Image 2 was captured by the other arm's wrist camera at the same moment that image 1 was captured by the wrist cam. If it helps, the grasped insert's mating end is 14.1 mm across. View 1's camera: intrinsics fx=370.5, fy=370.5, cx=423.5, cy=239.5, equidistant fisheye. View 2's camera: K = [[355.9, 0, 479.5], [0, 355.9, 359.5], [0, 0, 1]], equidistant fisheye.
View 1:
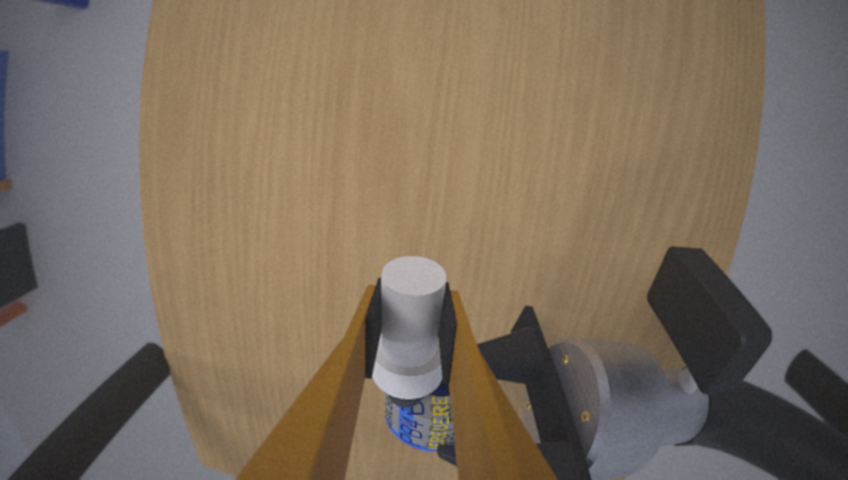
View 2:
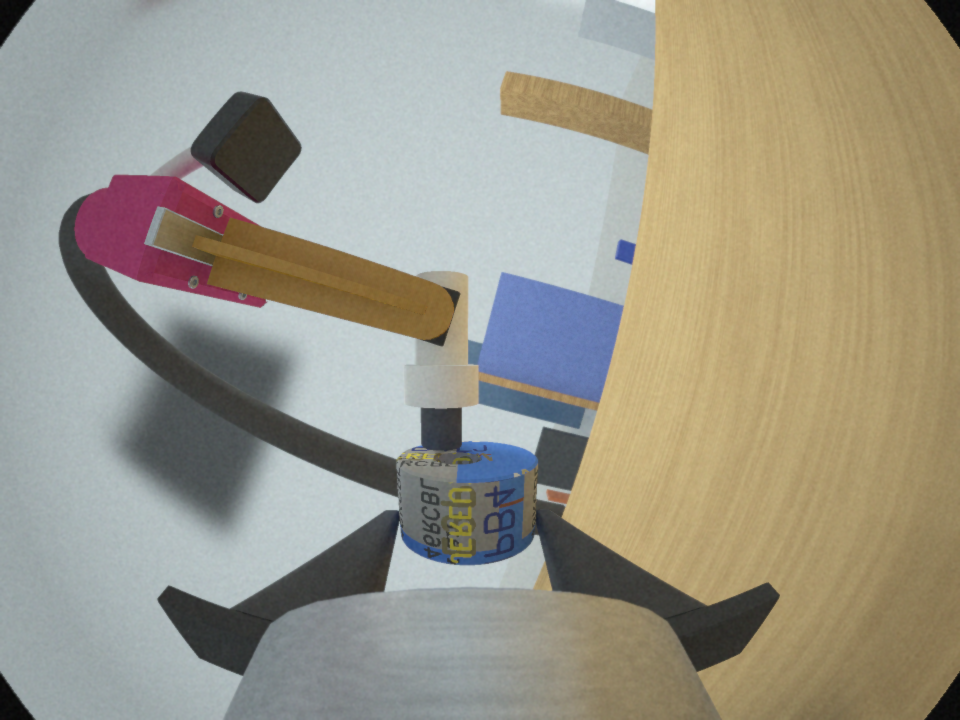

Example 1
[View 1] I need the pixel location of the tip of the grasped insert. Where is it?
(405, 393)

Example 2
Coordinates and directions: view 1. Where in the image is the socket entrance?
(440, 381)

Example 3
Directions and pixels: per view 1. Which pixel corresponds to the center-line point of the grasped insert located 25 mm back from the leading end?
(408, 351)

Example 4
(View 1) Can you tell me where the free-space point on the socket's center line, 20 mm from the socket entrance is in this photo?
(446, 349)

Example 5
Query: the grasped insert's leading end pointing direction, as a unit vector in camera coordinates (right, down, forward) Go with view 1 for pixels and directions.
[-0.07, 0.85, 0.52]

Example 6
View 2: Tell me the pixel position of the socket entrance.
(458, 457)

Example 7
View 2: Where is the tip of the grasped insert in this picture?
(441, 445)

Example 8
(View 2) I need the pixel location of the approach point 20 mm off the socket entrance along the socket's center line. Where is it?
(458, 392)

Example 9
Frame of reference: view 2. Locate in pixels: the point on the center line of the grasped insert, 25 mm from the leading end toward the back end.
(441, 373)

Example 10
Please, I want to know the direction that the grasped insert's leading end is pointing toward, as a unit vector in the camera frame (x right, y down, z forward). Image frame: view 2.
[0.00, 1.00, 0.01]

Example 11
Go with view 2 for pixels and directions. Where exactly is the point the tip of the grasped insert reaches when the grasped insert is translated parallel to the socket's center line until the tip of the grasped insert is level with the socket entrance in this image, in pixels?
(441, 446)

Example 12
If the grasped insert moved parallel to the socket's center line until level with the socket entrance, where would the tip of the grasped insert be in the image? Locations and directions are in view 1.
(405, 393)

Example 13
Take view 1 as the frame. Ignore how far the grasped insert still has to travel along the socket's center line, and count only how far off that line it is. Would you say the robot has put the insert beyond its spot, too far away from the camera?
No

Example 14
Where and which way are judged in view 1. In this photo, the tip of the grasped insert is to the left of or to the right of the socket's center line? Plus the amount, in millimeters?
12.9 mm left

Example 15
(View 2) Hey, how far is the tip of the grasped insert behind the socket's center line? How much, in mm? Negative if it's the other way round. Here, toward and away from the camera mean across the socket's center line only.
14.1

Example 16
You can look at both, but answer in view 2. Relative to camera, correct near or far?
Near
